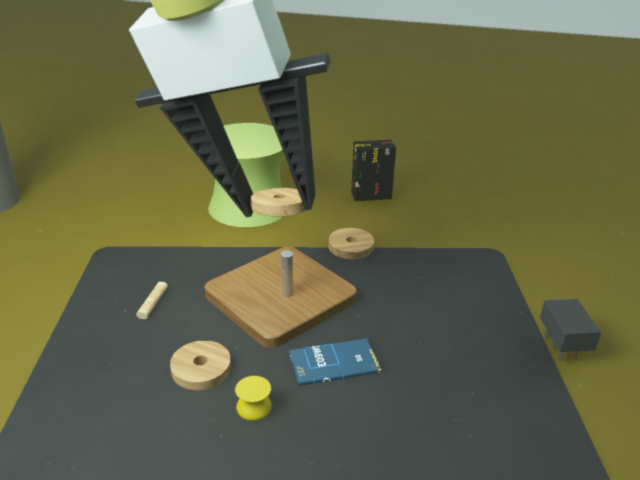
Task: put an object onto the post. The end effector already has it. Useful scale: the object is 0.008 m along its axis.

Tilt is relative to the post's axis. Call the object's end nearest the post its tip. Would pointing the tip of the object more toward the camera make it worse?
Yes

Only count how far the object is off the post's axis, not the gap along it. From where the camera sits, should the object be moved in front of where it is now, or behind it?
behind

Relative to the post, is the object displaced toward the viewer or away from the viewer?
Toward the viewer

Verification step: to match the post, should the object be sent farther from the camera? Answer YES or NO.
YES

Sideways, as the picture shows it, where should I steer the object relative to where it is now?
Further right

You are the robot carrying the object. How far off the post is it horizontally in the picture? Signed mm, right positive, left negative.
-4 mm

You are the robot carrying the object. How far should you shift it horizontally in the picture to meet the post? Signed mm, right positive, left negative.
+4 mm
